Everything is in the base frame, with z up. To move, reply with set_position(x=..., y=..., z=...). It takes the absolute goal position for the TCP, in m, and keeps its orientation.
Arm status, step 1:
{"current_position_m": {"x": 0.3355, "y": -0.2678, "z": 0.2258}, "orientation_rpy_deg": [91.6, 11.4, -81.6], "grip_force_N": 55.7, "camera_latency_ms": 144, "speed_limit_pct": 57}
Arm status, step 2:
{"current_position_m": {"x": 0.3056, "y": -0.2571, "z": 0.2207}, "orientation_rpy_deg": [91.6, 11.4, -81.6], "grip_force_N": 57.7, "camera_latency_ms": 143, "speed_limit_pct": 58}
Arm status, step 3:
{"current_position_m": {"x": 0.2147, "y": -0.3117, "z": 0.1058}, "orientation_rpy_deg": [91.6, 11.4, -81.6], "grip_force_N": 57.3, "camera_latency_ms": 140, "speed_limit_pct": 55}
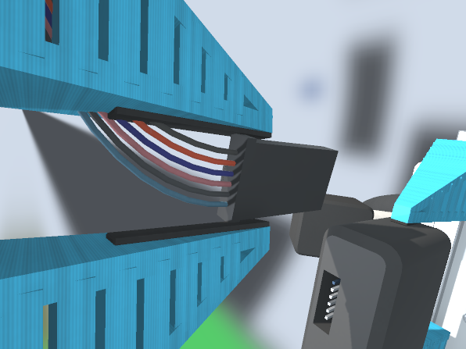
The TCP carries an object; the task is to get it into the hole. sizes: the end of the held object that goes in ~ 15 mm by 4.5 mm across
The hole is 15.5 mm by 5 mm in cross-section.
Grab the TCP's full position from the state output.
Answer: {"x": 0.2147, "y": -0.3117, "z": 0.1058}
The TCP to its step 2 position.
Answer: set_position(x=0.3056, y=-0.2571, z=0.2207)
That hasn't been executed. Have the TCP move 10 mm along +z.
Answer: set_position(x=0.2147, y=-0.3117, z=0.1158)
